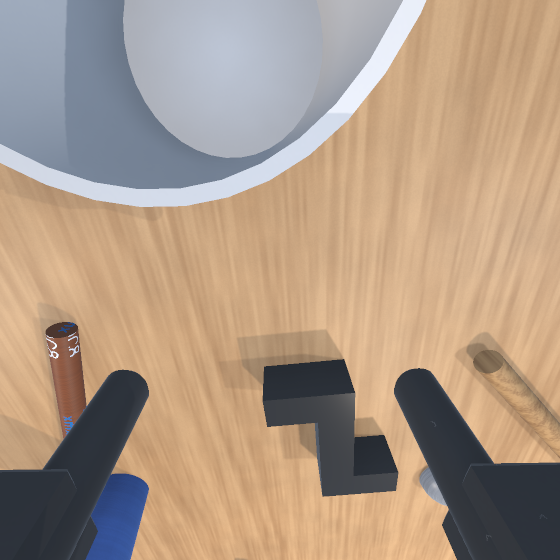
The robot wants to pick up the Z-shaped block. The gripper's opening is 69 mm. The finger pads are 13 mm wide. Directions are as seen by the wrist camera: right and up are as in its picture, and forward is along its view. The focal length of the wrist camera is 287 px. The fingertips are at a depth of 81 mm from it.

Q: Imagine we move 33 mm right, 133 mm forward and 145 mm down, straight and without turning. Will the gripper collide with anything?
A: No.

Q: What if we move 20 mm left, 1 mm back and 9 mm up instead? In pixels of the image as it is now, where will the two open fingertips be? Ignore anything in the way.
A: (76, 351) and (325, 351)

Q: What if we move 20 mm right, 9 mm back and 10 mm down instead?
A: (211, 437) and (483, 434)
